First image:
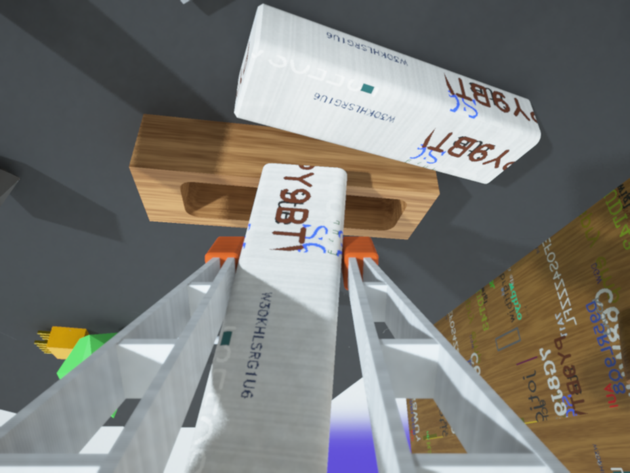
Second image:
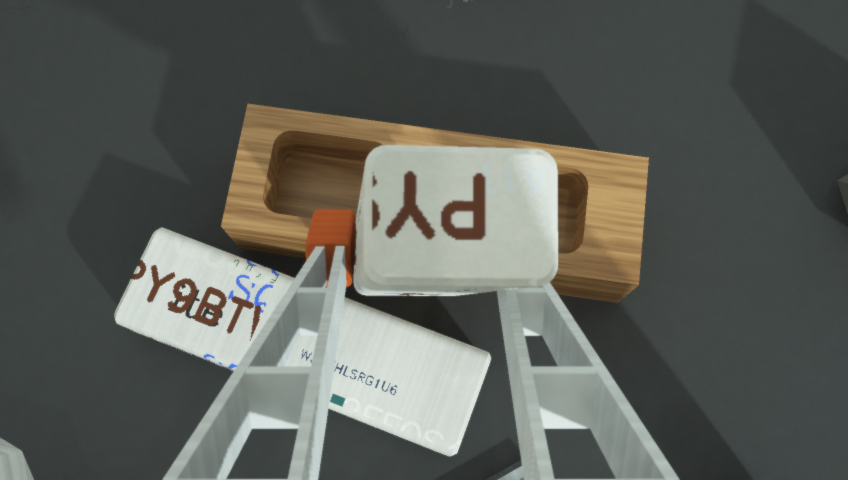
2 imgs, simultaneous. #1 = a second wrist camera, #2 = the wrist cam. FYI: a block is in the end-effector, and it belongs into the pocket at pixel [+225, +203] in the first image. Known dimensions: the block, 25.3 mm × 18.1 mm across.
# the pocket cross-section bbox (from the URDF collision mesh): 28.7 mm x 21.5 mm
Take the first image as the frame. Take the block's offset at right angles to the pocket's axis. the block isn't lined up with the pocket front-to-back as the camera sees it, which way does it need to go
back, away from the camera
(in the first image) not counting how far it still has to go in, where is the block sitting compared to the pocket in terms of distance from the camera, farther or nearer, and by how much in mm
nearer, 17.4 mm
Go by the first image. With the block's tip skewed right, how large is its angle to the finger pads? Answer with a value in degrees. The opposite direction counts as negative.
+5
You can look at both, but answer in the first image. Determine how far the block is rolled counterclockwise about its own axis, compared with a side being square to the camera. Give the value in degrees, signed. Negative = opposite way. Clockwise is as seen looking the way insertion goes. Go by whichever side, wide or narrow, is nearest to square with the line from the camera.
+7
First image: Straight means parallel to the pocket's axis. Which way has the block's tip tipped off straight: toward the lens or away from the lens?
Away from the lens, by 9°.
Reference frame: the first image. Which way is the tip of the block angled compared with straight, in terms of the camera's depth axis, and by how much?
Away from the camera, 9°
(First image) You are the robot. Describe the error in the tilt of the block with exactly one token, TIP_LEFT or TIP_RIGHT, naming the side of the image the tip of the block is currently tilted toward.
TIP_RIGHT
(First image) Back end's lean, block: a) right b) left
b
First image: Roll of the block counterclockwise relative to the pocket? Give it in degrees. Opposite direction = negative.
+8
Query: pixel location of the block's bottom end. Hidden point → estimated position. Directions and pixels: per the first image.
[305, 185]
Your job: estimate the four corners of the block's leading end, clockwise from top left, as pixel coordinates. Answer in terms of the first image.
[266, 163], [344, 168], [341, 206], [270, 201]
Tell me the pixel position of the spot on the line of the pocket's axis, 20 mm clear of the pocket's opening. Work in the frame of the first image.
[218, 255]
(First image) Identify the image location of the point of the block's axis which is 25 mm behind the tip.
[295, 248]
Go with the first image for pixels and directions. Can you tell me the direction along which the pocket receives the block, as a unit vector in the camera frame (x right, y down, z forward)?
[0.00, -0.87, 0.49]
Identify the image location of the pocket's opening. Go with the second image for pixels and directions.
[526, 204]
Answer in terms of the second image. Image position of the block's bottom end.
[408, 256]
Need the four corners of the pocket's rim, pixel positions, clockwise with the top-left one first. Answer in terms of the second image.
[472, 154], [590, 170], [581, 256], [460, 239]
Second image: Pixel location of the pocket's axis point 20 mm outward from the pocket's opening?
[537, 176]
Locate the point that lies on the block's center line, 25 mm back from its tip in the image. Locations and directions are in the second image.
[418, 248]
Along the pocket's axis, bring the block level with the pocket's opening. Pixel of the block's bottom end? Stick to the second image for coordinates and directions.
[409, 259]
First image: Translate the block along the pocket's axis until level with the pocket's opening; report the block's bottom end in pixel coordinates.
[305, 179]
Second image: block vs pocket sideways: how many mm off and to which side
24.5 mm, left
